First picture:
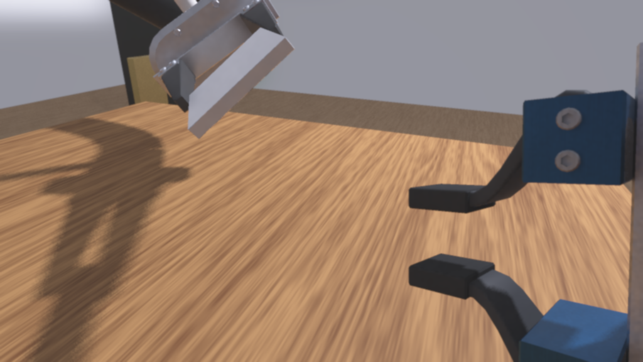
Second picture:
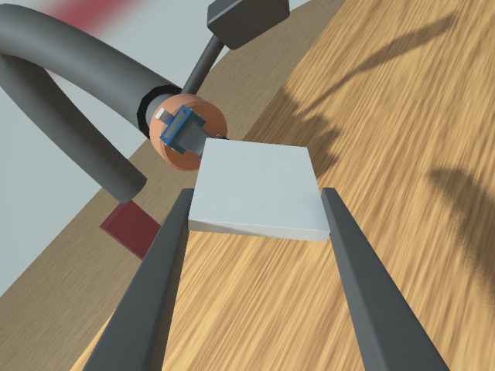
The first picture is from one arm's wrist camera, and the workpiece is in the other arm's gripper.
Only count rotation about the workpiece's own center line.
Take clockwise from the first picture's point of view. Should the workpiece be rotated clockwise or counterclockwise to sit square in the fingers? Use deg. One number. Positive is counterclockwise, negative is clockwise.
-7
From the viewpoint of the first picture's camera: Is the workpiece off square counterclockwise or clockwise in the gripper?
Counterclockwise
